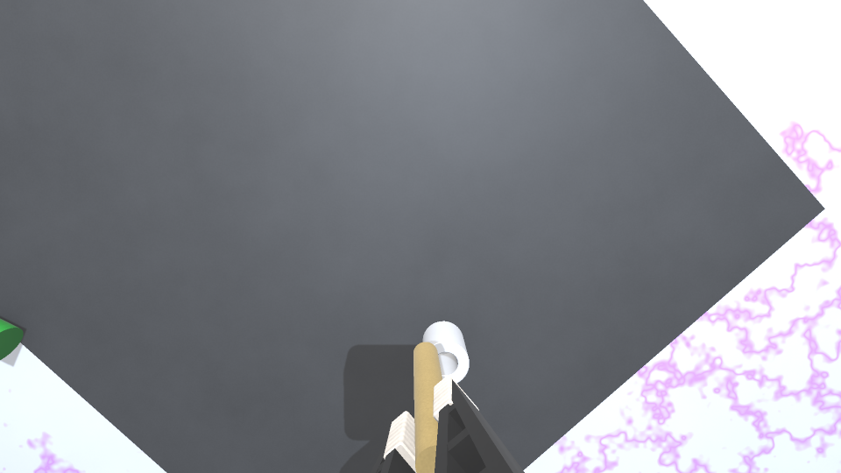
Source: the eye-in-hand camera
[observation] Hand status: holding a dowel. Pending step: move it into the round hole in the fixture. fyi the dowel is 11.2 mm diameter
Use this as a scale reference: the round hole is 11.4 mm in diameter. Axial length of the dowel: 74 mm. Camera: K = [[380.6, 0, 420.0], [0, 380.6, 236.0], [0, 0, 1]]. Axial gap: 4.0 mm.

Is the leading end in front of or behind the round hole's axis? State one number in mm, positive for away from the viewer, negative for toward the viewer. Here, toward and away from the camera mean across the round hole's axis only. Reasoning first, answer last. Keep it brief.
Leading end at (425, 353), round hole at (445, 364)
Gap along the axis ≈ 4.0 mm
Pushed straight in, it lands at (425, 350)
Its miss has a component of 15.0 px toward the viewer
Scale that way ≈ 2.05 px/mm
Offset = 15.0 / 2.05 = 7.3 mm
Answer: -7.3
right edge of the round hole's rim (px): (458, 363)
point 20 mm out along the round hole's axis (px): (448, 385)
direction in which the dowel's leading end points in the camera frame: [-0.03, -0.08, 1.00]
